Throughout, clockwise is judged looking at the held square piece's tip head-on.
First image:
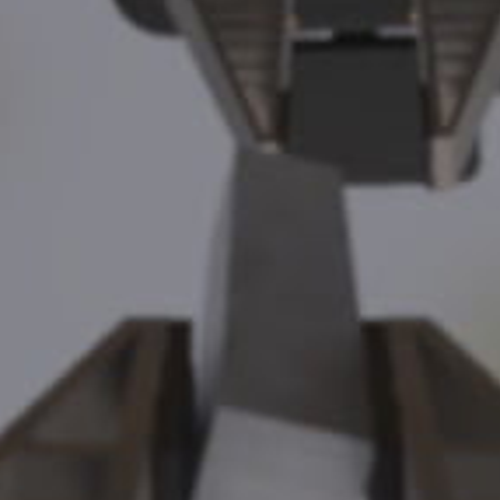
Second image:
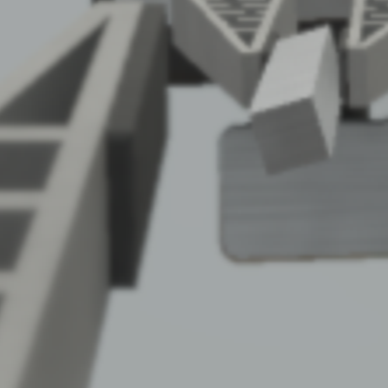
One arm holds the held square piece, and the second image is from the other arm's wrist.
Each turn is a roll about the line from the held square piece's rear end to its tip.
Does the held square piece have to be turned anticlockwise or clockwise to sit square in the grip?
clockwise
